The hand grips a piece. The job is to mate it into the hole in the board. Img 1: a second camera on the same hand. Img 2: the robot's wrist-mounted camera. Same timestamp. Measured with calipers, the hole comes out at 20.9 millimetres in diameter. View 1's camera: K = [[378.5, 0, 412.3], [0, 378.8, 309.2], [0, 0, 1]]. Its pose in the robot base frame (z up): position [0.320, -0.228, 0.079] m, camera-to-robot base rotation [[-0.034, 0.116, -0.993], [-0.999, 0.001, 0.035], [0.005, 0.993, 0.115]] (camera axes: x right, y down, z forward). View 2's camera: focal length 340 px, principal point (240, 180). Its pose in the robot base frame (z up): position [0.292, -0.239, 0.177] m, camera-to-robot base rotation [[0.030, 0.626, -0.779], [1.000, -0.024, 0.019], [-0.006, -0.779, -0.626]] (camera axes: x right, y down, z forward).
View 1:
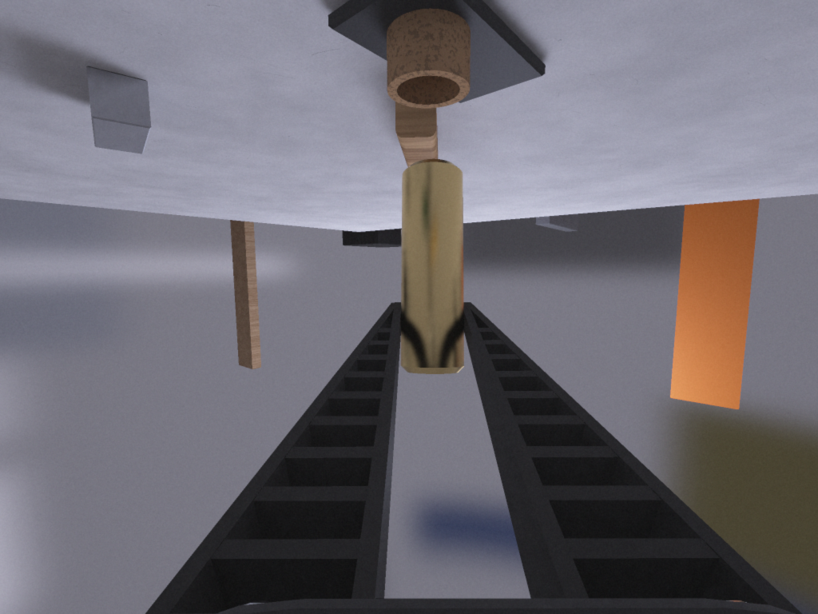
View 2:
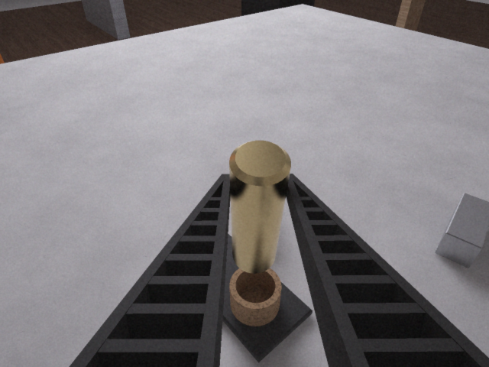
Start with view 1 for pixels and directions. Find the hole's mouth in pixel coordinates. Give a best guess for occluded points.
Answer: (428, 91)
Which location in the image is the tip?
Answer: (432, 170)
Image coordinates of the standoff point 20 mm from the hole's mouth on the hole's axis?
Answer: (428, 154)
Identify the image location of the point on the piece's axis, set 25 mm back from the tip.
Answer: (432, 243)
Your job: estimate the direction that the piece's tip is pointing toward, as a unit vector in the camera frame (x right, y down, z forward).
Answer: [0.00, -1.00, 0.08]
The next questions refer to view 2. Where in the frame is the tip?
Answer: (253, 255)
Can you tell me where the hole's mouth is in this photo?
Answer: (255, 285)
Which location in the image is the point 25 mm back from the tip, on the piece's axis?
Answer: (255, 227)
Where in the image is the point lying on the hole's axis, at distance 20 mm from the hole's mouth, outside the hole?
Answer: (256, 261)
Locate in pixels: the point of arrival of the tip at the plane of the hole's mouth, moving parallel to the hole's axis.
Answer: (252, 286)
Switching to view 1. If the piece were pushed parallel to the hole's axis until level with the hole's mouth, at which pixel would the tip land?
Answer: (432, 90)
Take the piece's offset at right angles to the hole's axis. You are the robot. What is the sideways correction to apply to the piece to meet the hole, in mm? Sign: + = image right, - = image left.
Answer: -1.4 mm
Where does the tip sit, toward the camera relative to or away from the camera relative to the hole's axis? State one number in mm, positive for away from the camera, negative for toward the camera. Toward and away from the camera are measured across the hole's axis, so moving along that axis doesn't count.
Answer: -0.8
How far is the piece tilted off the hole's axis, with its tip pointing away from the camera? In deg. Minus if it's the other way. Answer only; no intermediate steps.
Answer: 11
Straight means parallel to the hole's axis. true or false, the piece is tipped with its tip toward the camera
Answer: false
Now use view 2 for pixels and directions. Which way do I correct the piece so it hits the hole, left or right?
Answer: right
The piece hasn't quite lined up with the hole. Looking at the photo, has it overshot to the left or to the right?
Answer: It has overshot to the left.
